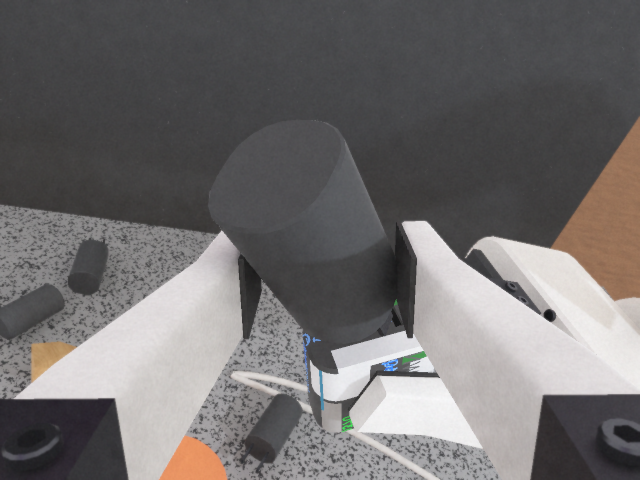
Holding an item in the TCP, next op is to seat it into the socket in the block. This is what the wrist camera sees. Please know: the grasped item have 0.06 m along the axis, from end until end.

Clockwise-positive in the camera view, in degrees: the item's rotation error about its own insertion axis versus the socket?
43°

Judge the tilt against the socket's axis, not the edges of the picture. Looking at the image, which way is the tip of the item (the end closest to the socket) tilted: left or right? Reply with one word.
right

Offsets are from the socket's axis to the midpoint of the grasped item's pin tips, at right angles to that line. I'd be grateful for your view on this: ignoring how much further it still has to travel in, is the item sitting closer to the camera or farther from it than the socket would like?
closer

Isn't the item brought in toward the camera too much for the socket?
Yes

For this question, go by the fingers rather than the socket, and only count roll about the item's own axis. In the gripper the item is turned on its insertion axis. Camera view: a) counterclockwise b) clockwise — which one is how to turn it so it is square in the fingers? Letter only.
a

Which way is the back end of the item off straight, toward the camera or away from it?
Toward the camera, by 10°.

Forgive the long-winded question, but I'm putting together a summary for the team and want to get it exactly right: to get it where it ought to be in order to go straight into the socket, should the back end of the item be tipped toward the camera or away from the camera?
Away

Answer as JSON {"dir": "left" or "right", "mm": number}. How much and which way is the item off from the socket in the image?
{"dir": "left", "mm": 2.2}

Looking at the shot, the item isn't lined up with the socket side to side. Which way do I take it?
Right

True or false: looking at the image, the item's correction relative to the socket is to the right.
True
